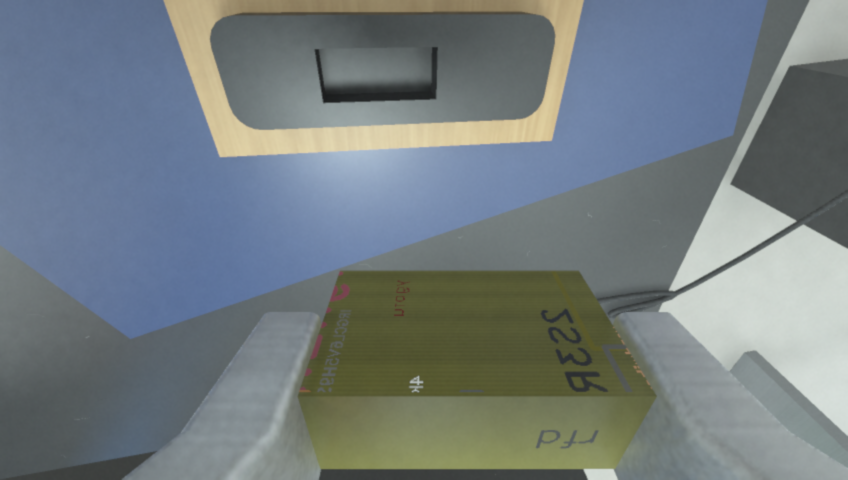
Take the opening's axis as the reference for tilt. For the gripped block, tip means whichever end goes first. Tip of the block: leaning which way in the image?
Right
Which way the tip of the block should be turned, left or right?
It should be turned to the left.
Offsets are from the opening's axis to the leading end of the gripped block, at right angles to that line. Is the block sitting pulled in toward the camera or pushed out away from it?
Pushed out away from the camera, 22 mm.
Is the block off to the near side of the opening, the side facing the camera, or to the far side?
far
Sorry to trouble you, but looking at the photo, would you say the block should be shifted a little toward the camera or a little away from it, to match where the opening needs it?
toward
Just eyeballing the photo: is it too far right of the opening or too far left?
It's too far right.
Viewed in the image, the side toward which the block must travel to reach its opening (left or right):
Left
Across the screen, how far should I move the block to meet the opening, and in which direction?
4 mm to the left
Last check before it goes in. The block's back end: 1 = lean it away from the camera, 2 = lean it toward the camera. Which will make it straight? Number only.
1
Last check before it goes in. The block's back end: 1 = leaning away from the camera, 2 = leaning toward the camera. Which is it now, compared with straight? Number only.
2
